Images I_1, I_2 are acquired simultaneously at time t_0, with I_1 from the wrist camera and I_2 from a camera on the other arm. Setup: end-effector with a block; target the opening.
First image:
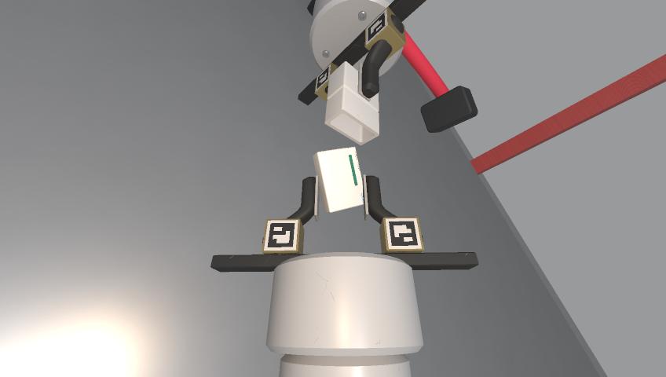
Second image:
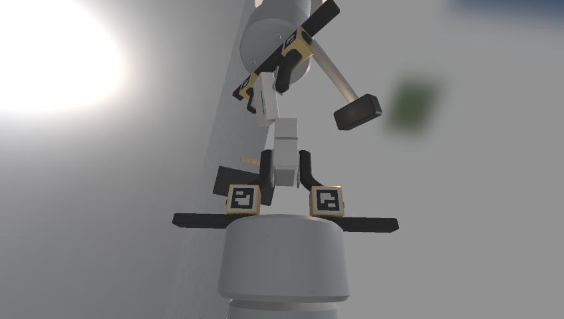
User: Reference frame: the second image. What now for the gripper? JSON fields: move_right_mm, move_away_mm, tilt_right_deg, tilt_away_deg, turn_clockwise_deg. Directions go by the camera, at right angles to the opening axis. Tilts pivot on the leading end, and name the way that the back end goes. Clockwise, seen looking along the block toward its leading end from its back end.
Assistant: {"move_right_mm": 13.5, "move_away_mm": -2.1, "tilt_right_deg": 10, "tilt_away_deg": 28, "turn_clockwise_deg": 21}
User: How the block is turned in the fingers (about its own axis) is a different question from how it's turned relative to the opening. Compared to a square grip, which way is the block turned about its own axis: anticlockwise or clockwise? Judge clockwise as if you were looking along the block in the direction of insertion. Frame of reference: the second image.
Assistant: clockwise
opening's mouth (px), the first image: (352, 129)
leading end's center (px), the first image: (333, 150)
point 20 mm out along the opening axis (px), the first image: (351, 159)
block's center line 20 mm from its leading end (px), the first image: (340, 184)
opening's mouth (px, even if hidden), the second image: (286, 131)
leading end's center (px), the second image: (268, 123)
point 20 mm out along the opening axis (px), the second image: (286, 110)
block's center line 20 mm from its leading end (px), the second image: (264, 96)
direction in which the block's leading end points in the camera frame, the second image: [0.13, 0.99, -0.02]
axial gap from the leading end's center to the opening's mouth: 8.6 mm
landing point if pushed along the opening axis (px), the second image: (267, 132)
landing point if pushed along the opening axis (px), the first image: (334, 138)
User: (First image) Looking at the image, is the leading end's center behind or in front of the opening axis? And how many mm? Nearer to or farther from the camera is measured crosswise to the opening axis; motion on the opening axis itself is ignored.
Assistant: 9.4 mm behind
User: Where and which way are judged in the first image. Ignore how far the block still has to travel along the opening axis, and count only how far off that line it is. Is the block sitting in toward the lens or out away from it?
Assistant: out
